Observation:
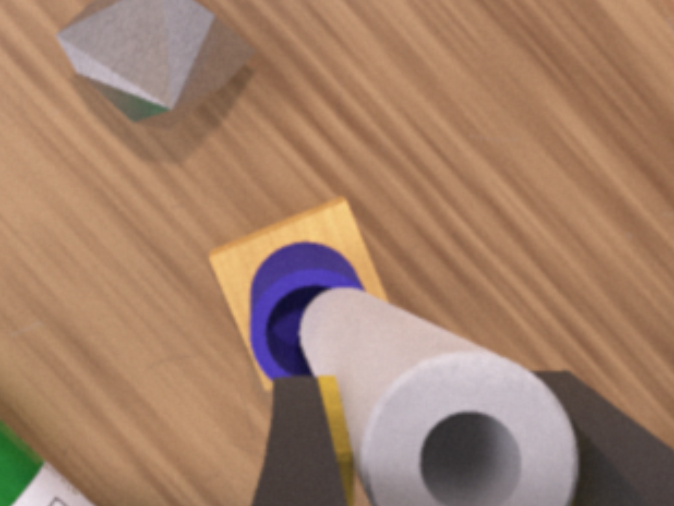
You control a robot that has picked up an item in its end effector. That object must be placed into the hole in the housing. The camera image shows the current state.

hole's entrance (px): (314,333)
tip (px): (345,332)
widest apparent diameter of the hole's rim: 98 px
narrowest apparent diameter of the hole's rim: 96 px
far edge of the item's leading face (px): (358,376)
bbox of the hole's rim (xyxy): [265, 284, 363, 381]
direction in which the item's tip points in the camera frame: [0.02, 0.09, 1.00]
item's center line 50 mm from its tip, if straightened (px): (376,419)
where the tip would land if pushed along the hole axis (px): (344,330)
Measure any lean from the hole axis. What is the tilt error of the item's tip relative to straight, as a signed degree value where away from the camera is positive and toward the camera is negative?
+10°
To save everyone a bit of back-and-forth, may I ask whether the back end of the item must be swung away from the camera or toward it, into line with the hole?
Away
